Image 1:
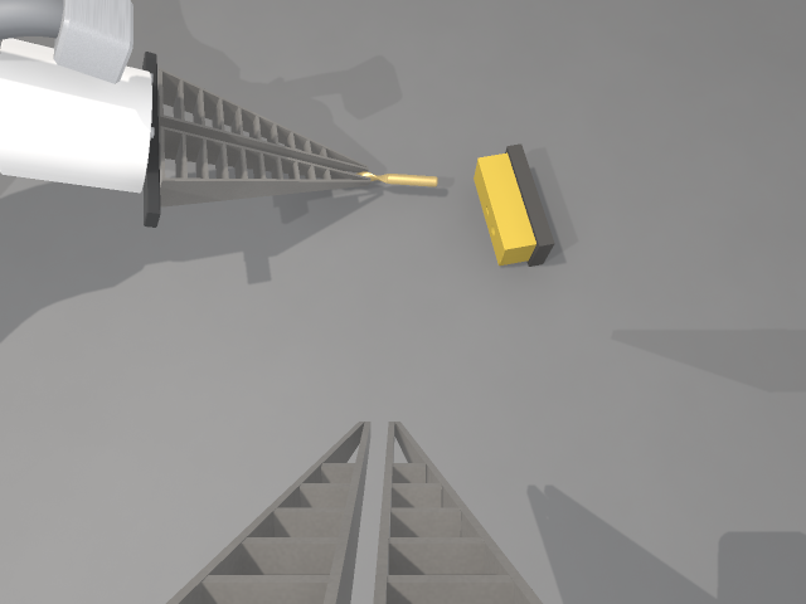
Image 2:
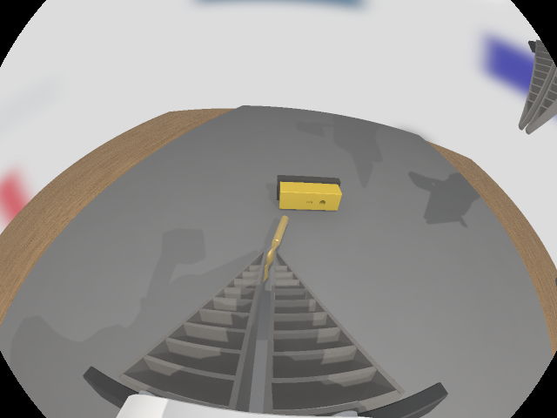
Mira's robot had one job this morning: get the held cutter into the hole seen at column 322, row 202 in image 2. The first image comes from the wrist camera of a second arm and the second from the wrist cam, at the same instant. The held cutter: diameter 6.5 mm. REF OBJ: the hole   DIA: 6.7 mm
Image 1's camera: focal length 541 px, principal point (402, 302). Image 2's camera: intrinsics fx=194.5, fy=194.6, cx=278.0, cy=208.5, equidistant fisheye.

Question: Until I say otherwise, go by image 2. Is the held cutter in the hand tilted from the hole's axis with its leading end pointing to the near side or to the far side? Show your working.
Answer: Leading end at (285, 217)
50 mm back along its center line: (269, 260)
If it were straight, that would be at (286, 262)
The difference has a component of 3.0 px to the near side
At about 0.79 px/mm, that's 3.0 / 0.79 = 3.8 mm
Its tail end leans asin(3.8 / 50) = 4° that way, so its leading end points to the far side
Answer: far side
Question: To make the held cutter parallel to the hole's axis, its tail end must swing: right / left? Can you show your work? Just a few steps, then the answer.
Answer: Leading end at (285, 217)
50 mm back along its center line: (269, 260)
If it were straight, that would be at (286, 262)
The difference has a component of 16.8 px left
At about 1.32 px/mm, that's 16.8 / 1.32 = 12.7 mm
Its tail end leans asin(12.7 / 50) = 15° that way, so its leading end points right
Answer: right
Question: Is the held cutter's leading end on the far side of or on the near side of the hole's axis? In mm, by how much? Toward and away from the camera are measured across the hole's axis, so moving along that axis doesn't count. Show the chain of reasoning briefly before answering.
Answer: Image 2: leading end at (285, 217), hole at (322, 202)
Image 1: leading end at (437, 181), hole at (493, 230)
Let g be the gap along the axis, d the offset away from image 2's camera, and s the offset to the right in image 2
s ≈ -38.6 mm
In image 2 it looks 4.1 mm out along the axis: 0.64 g + 0.76 d + 0.11 s = 4.1
In image 1 it looks 29.4 mm out along the axis: 0.97 g + 0.19 d - 0.16 s = 29.4
Solving: g = 26.1 mm, d = -11.0 mm
Answer: 11.0 mm to the near side
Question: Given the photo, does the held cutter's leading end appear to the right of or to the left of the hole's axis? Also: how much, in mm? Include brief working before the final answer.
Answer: Leading end at (285, 217), hole at (322, 202)
Gap along the axis ≈ 26.0 mm
Pushed straight in, it lands at (284, 200)
Its miss has a component of 37.0 px left
Scale that way ≈ 0.96 px/mm
Offset = 37.0 / 0.96 = 38.5 mm
Answer: 38.5 mm left
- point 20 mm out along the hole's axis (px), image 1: (461, 236)
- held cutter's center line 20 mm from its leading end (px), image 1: (405, 179)
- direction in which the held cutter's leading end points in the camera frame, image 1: [1.00, 0.07, -0.02]
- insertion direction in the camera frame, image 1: [0.98, -0.18, 0.07]
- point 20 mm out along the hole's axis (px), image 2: (325, 215)
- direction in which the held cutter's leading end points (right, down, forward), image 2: [0.26, -0.60, 0.75]
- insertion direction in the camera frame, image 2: [0.00, -0.64, 0.77]
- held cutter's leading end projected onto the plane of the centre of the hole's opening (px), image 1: (477, 175)
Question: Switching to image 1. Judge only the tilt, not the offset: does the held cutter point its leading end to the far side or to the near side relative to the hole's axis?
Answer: near side
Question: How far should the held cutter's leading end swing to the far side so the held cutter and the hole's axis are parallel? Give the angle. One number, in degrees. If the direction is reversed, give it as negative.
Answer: 7
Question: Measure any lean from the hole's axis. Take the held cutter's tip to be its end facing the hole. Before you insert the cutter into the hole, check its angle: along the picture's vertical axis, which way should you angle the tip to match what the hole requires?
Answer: Up
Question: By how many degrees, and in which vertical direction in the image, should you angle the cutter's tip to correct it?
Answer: 14° up
